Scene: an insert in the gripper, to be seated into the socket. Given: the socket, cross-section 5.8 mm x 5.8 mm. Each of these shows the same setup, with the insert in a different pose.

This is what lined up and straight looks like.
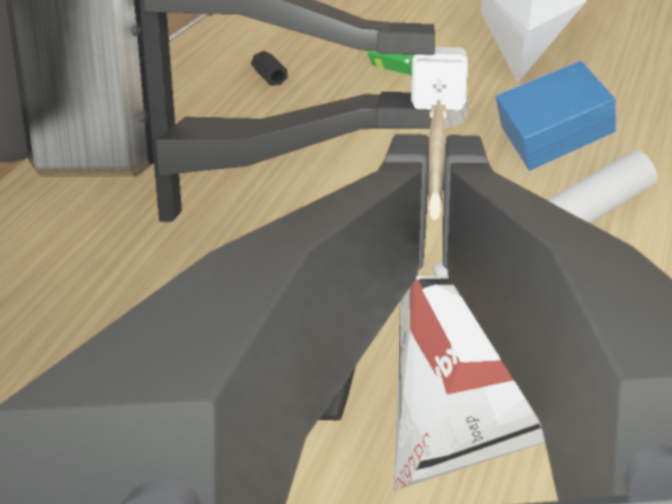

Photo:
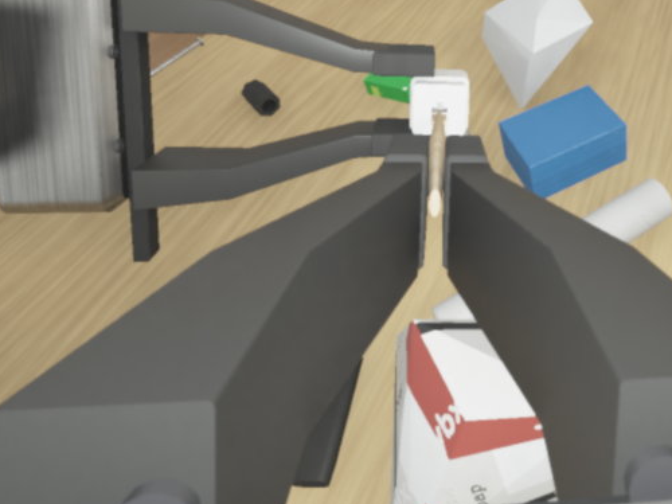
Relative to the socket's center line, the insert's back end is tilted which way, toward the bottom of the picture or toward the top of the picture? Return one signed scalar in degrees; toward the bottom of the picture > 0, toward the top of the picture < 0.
0
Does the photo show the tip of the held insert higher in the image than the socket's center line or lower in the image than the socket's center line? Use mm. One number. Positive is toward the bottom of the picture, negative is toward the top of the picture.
0.0

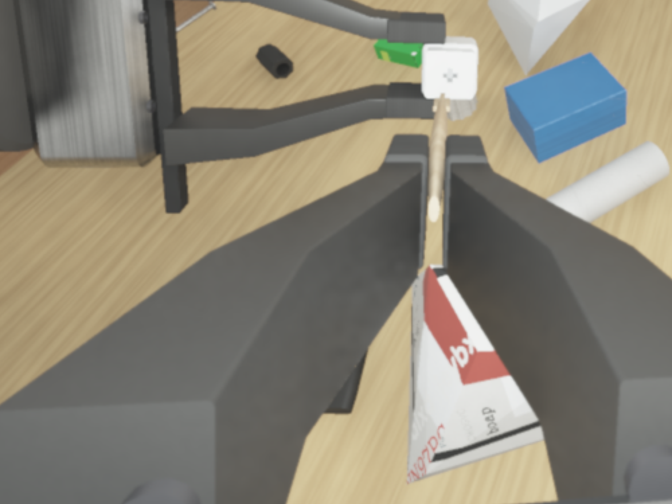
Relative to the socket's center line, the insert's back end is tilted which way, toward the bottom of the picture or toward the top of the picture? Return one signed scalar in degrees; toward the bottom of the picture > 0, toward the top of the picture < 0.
2
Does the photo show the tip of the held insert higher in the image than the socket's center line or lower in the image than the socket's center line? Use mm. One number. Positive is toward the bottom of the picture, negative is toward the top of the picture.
2.5

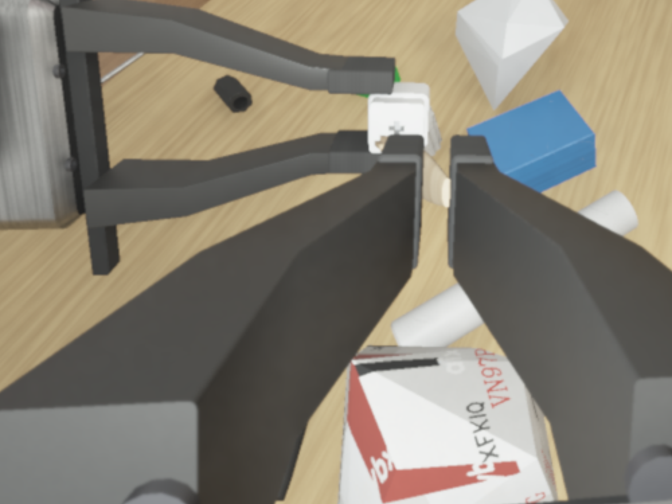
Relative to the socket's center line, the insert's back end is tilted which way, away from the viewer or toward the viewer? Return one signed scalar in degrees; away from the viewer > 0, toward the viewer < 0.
-16
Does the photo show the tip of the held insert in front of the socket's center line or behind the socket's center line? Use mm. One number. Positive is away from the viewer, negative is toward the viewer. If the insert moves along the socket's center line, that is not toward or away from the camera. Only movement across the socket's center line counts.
2.6

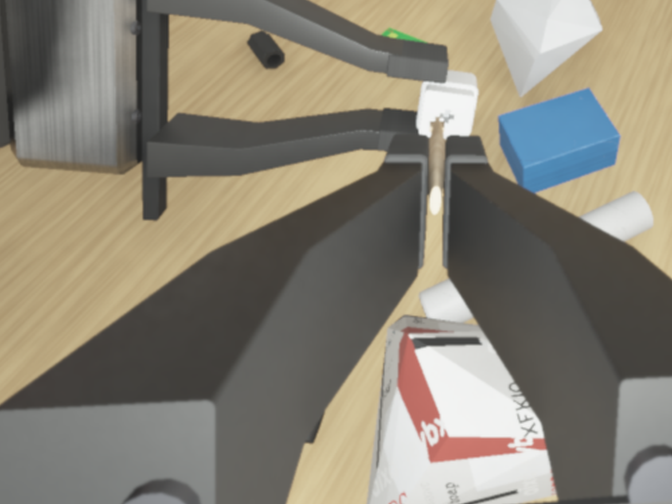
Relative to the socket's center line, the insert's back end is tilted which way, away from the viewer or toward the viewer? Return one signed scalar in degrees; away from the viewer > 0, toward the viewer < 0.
-10
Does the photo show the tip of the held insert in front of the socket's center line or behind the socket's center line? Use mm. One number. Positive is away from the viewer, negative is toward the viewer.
-4.3

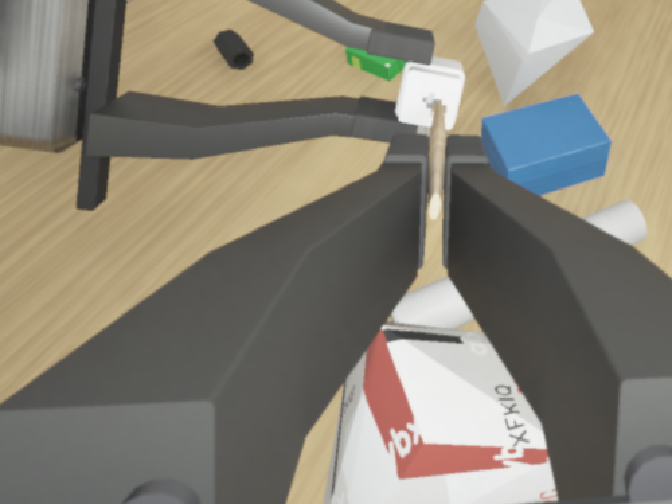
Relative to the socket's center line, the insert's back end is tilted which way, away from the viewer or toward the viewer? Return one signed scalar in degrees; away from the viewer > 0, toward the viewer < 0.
1
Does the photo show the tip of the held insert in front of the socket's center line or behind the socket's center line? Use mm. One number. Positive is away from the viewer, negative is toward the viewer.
2.0

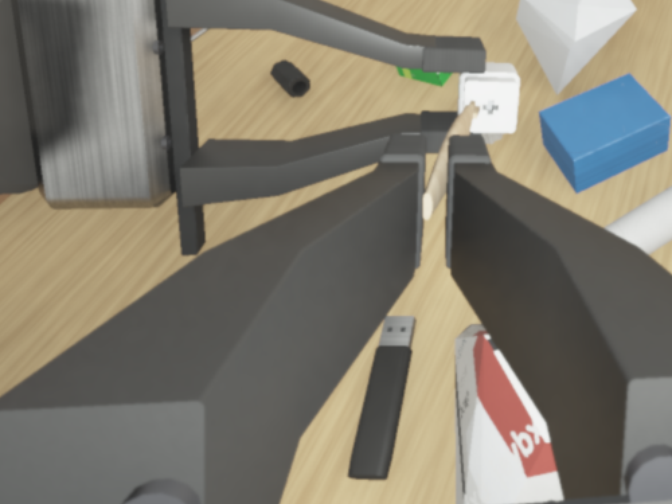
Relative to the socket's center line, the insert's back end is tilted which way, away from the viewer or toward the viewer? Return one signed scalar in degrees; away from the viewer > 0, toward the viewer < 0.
-3
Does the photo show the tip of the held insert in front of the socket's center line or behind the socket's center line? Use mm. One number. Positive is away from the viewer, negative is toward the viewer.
-2.2

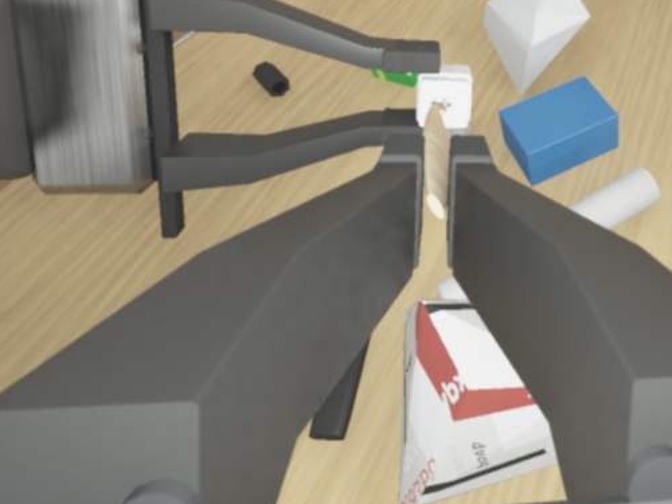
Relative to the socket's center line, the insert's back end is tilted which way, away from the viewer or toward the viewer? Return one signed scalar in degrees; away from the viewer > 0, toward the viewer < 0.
0
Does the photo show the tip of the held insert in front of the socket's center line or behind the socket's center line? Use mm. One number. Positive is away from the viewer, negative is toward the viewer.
-7.1
